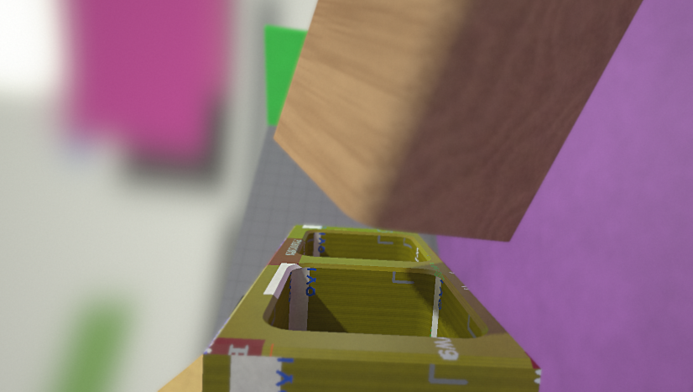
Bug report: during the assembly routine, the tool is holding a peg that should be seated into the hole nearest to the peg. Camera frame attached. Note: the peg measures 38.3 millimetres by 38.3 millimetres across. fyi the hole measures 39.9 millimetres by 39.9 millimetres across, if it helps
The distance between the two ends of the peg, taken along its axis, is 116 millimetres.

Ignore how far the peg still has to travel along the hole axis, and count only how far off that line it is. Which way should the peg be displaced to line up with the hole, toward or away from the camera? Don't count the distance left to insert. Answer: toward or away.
away

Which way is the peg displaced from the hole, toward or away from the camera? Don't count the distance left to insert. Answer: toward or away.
toward

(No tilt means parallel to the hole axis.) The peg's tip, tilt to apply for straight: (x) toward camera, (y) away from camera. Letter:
x

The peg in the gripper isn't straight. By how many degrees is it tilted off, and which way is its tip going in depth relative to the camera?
11.0°, tip away from the camera

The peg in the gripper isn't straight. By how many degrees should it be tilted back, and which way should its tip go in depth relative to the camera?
11.0°, tip toward the camera

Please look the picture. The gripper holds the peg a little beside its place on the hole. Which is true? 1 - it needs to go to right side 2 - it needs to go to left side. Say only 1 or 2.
2

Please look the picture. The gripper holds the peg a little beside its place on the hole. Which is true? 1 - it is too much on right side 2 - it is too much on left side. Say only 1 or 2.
1

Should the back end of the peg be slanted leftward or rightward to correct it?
It should be slanted leftward.

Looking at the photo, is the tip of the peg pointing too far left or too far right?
It's pointing too far left.

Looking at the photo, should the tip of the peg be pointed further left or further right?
It should be pointed further right.
